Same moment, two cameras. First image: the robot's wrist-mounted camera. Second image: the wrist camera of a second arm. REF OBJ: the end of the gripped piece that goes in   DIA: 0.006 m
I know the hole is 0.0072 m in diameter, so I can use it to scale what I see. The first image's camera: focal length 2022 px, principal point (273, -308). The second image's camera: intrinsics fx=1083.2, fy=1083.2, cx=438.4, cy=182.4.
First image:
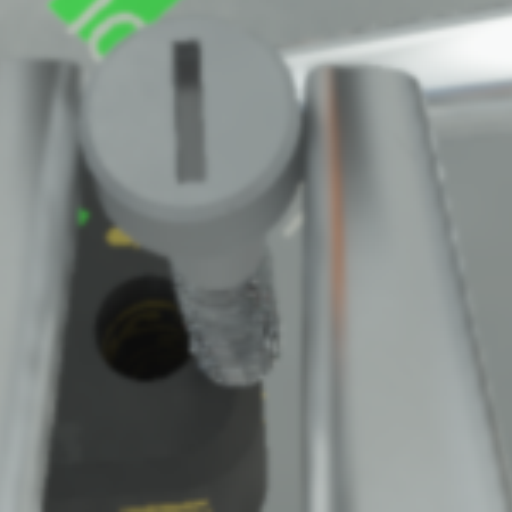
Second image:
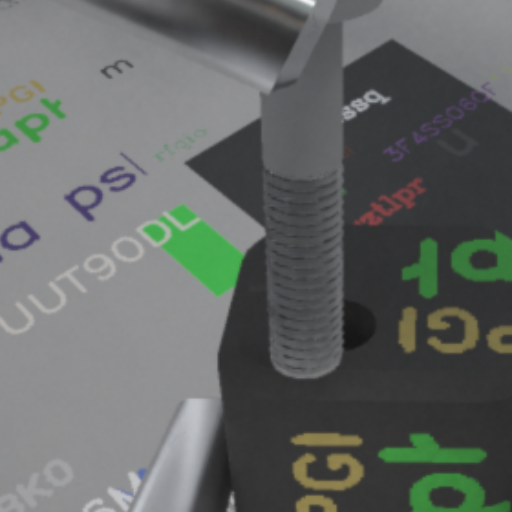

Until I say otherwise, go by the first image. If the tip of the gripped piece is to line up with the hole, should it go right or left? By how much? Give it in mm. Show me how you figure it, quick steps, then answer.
Tip at (238, 342), hole at (147, 327)
Gap along the axis ≈ 1.6 mm
Pushed straight in, it lands at (239, 349)
Its miss has a component of 86.9 px right
Scale that way ≈ 15.03 px/mm
Offset = 86.9 / 15.03 = 5.8 mm
Answer: Left, 5.8 mm
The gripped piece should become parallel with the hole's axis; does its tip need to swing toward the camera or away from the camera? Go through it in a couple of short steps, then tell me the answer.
If it were straight, the gripped piece would be seen about 16° from end-on
It's seen about 18° from end-on
Its back end leans 18 - 16 = 2° away from the camera, so its tip points toward the camera
Answer: Away
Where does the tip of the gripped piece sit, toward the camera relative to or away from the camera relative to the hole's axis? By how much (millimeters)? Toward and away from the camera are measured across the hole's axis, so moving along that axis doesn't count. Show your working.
The first image: tip at (238, 342), hole at (147, 327)
The second image: tip at (306, 357), hole at (335, 325)
Let g be the gap along the axis, d the offset away from the first image's camera, and s the offset to the right in the first image
s ≈ 5.8 mm
In the first image it looks -2.4 mm out along the axis: 0.29 g + 0.95 d - 0.07 s = -2.4
In the second image it looks -2.5 mm out along the axis: 0.77 g + 0.01 d - 0.64 s = -2.5
Solving: g = 1.6 mm, d = -2.6 mm
Answer: Toward, 2.6 mm
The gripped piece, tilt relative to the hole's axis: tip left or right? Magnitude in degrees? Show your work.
Tip at (238, 342)
30 mm back along its center line: (200, 165)
If it were straight, that would be at (222, 179)
The difference has a component of 18.8 px left
At about 18.64 px/mm, that's 18.8 / 18.64 = 1.0 mm
Its back end leans asin(1.0 / 30) = 2° that way, so its tip points right
Answer: Right, 2°
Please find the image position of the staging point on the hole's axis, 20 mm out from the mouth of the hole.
(125, 226)
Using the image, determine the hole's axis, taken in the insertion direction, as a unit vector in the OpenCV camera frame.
[0.01, 0.56, 0.83]
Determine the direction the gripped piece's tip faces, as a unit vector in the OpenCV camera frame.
[0.05, 0.58, 0.81]
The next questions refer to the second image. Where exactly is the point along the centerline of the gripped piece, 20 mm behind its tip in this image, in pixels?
(302, 141)
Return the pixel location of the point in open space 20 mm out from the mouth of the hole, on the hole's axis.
(327, 125)
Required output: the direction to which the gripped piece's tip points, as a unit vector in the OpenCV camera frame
[-0.05, 0.86, 0.50]
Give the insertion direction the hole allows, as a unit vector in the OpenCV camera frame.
[-0.02, 0.85, 0.53]
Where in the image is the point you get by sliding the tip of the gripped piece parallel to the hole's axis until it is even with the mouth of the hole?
(307, 372)
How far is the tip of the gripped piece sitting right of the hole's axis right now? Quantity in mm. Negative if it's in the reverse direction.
-2.6
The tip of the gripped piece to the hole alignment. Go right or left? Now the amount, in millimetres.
Right, 2.6 mm
